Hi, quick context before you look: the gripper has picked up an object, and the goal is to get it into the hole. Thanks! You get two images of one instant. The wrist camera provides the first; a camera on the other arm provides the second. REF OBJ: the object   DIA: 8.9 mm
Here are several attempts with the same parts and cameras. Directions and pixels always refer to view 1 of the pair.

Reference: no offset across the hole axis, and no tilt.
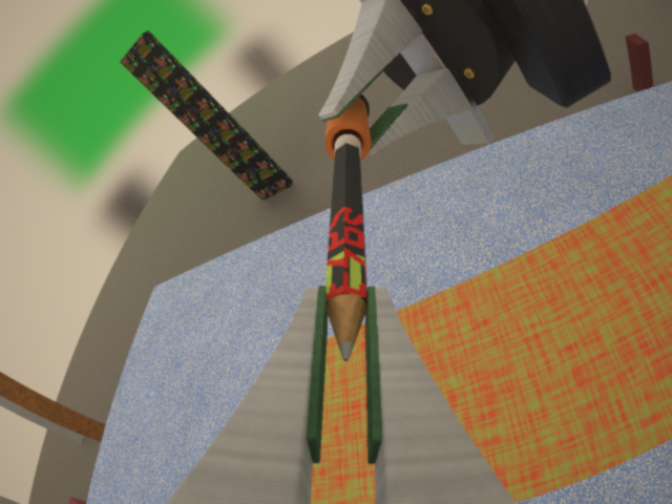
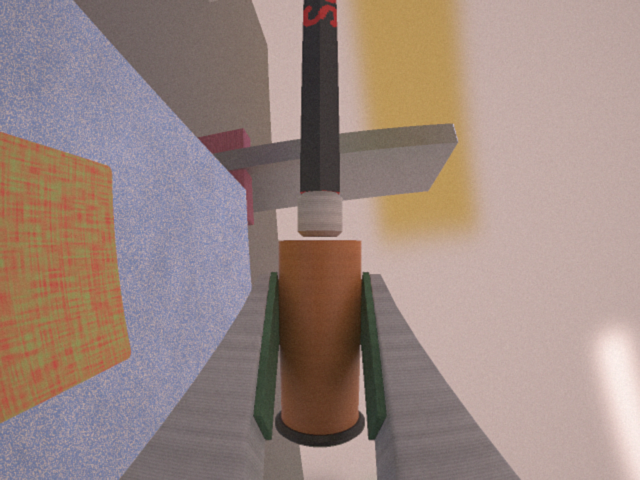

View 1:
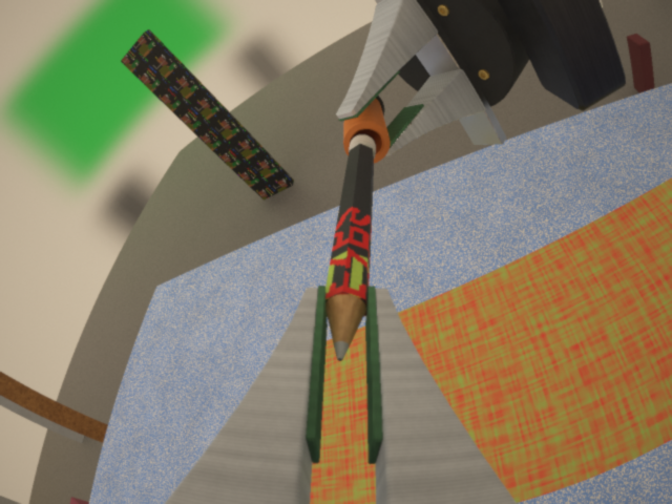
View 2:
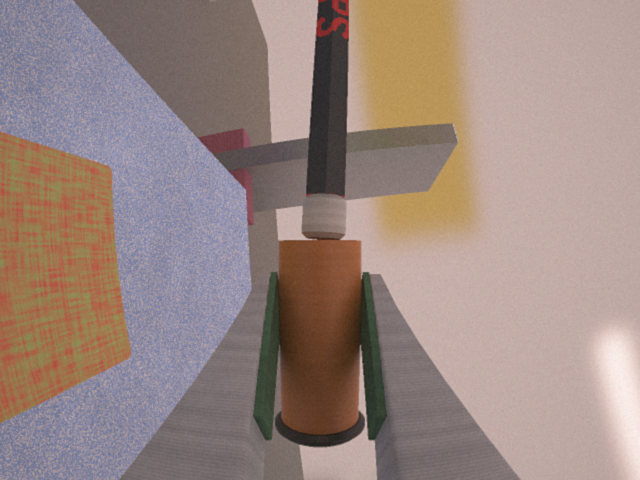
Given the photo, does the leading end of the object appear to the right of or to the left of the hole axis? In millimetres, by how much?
left, 1.5 mm
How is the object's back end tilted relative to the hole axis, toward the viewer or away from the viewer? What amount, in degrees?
toward, 1 degree
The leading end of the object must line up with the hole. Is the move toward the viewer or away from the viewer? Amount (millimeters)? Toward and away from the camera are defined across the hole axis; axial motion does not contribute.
toward, 0.2 mm
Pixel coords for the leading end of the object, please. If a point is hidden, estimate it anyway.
x=362, y=145

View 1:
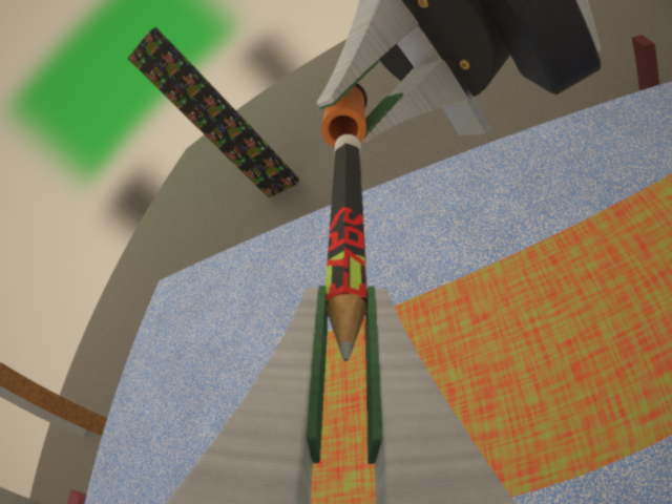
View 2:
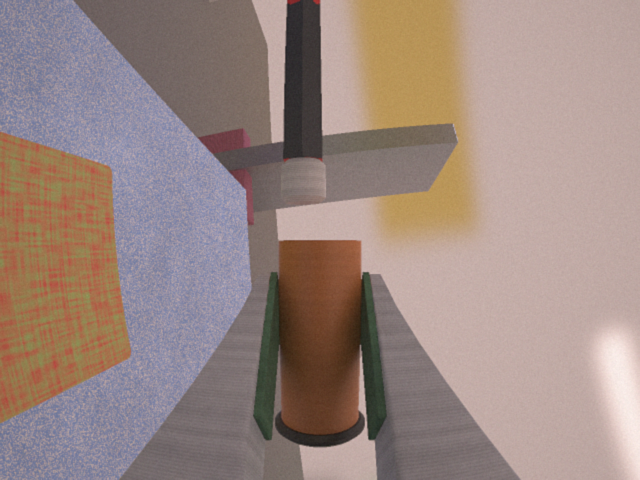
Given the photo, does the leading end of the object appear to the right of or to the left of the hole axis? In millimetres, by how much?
right, 1.9 mm
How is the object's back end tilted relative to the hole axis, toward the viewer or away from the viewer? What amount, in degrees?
0 degrees
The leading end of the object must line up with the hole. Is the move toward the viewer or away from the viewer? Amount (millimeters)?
toward, 2.6 mm
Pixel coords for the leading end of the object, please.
x=347, y=144

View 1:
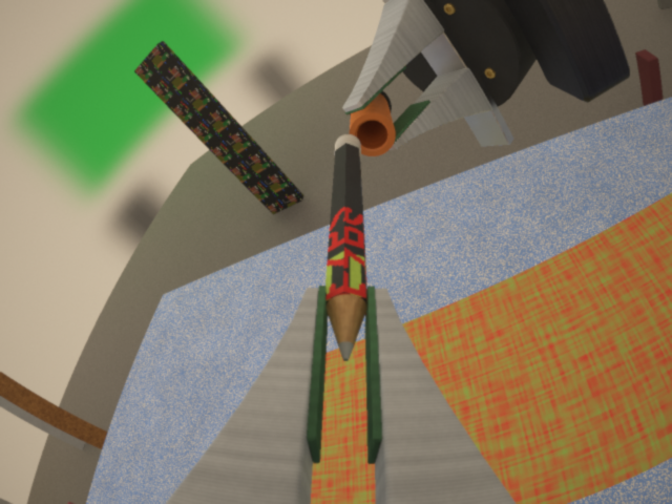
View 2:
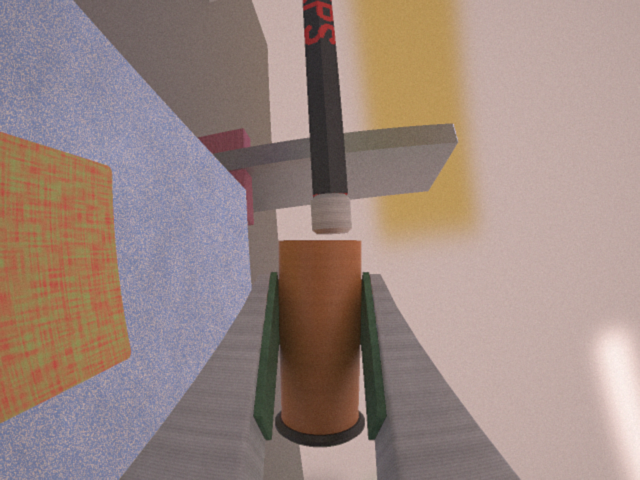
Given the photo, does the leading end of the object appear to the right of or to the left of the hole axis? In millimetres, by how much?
left, 8.5 mm
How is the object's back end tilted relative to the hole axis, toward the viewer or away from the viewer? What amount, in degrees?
away, 3 degrees
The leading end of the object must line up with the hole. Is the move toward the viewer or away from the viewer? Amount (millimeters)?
toward, 3.1 mm
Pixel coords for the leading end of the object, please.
x=347, y=144

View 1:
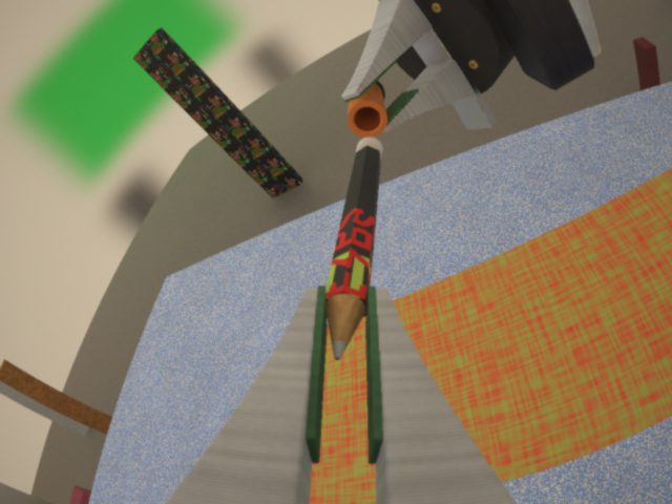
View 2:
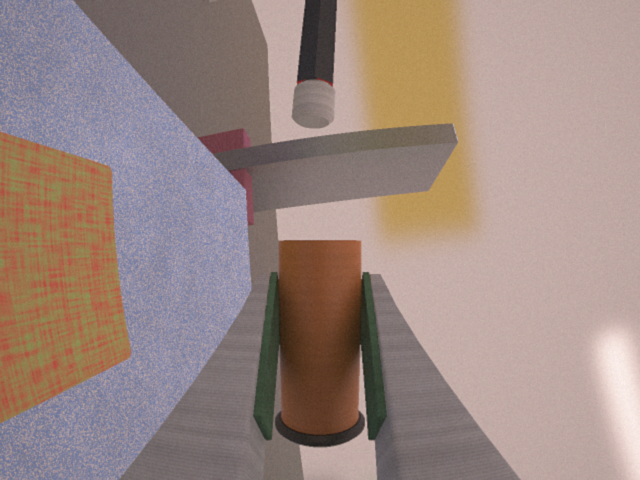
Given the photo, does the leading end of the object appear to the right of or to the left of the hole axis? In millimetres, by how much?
right, 0.3 mm
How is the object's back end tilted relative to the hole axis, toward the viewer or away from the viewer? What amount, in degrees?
toward, 1 degree
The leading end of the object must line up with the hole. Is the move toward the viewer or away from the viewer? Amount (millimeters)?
toward, 1.6 mm
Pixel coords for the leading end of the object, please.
x=369, y=147

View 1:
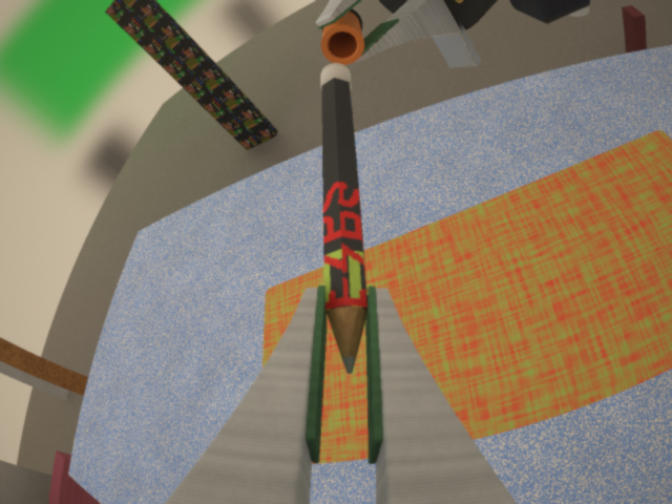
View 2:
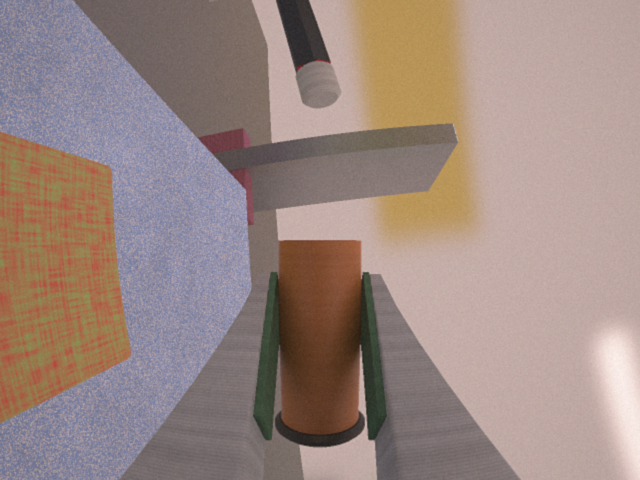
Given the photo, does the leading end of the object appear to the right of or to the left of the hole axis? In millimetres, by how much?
left, 2.3 mm
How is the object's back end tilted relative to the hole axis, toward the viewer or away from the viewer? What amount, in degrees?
away, 15 degrees
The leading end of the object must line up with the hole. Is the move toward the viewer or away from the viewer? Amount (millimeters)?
toward, 0.9 mm
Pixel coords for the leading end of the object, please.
x=335, y=73
